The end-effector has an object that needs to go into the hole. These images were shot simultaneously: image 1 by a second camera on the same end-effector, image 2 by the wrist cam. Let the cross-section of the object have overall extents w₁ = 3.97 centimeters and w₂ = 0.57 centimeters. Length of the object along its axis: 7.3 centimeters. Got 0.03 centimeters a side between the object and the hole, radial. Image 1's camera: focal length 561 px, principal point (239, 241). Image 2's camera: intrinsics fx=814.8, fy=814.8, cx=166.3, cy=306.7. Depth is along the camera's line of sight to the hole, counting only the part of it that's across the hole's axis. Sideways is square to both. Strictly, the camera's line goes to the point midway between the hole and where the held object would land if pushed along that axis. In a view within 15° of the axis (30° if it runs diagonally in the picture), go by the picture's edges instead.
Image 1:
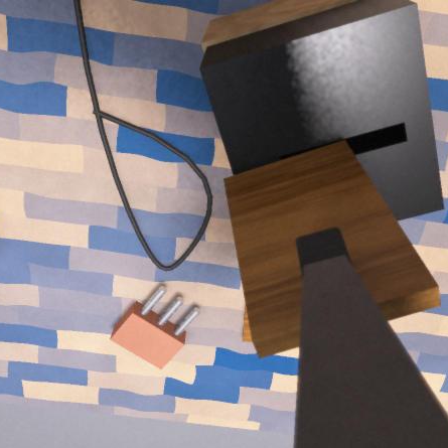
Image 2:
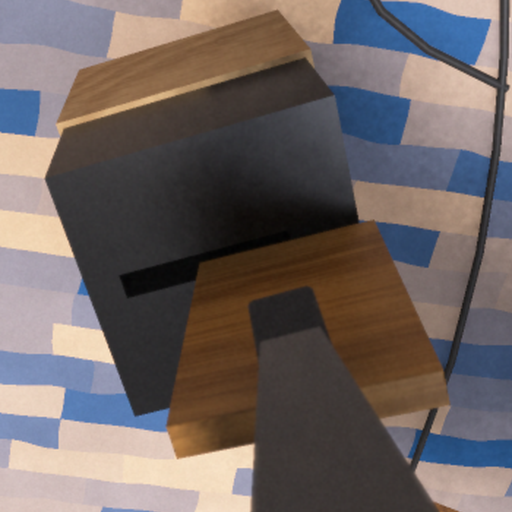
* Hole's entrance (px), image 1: (342, 148)
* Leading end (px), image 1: (285, 167)
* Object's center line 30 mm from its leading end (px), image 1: (304, 216)
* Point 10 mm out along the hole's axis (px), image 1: (347, 159)
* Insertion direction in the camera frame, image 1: [0.00, -0.47, 0.88]
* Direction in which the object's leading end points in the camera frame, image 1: [-0.11, -0.55, 0.83]
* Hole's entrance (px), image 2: (205, 265)
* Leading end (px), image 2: (287, 253)
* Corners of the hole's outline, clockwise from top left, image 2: (118, 275), (288, 230), (294, 254), (127, 298)
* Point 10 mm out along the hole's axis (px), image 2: (208, 284)
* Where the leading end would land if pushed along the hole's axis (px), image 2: (285, 246)
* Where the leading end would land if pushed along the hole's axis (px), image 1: (284, 162)

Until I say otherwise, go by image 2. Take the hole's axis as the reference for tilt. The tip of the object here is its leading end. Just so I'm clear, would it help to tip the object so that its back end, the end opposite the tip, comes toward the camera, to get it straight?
No

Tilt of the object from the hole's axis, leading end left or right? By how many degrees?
Right, 4.7°

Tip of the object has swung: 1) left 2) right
2

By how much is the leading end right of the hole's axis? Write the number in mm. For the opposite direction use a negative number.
18.8

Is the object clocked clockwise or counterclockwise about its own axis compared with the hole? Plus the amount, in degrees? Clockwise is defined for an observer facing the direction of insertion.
Counterclockwise, 0.7°

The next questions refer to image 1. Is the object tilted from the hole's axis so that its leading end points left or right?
Left

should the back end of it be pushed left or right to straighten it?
left
